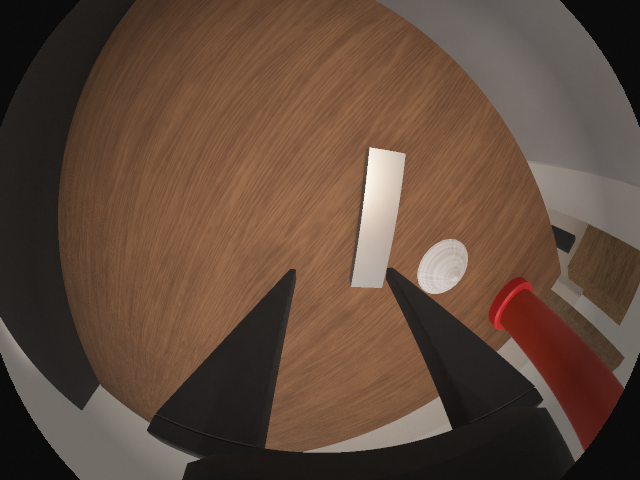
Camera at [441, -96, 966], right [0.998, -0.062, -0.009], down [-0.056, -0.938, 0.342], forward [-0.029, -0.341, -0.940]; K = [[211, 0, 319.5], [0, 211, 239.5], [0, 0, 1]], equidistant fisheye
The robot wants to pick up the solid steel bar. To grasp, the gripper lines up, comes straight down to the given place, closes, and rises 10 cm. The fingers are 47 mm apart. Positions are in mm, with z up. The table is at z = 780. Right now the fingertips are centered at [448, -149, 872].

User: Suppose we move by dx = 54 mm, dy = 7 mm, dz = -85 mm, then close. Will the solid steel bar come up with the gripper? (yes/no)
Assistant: no

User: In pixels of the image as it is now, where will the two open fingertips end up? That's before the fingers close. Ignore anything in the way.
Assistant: [367, 215] and [415, 216]

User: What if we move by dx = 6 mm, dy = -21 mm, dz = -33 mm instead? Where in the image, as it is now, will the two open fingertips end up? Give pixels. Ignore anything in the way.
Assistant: [313, 277] and [379, 276]

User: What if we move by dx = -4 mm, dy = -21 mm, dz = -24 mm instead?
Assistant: [297, 284] and [368, 283]

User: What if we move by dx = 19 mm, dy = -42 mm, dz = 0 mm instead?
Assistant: [334, 331] and [407, 326]

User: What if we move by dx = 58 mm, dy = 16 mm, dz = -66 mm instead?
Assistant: [377, 209] and [429, 211]
